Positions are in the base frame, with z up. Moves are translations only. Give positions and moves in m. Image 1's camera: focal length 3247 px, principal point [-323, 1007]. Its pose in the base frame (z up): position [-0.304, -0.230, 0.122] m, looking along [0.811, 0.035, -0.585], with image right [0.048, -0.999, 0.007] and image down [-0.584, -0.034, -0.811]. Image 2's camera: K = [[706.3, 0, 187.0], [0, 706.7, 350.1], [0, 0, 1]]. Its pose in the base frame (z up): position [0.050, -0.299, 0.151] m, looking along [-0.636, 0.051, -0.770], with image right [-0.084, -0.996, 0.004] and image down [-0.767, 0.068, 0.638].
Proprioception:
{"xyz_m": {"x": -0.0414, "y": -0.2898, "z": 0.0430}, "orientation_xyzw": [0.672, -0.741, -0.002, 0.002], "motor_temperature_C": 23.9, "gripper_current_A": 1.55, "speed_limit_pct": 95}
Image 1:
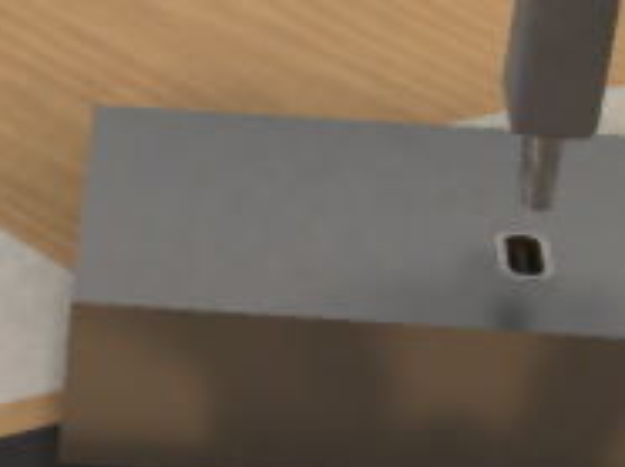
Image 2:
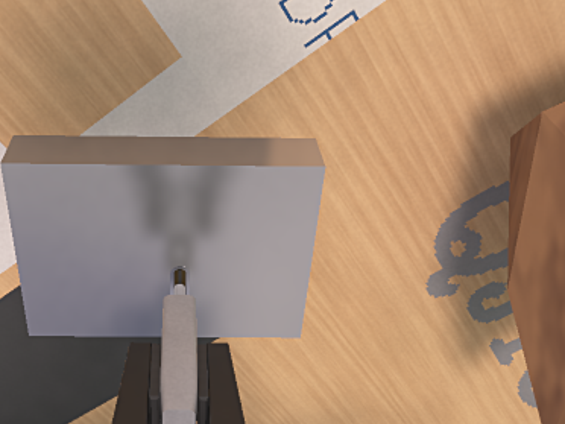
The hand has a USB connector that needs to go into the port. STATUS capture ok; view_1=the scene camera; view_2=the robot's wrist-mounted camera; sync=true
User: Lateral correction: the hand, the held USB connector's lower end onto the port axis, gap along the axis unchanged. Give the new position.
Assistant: {"x": -0.0414, "y": -0.2899, "z": 0.0430}
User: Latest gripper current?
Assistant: 1.55 A
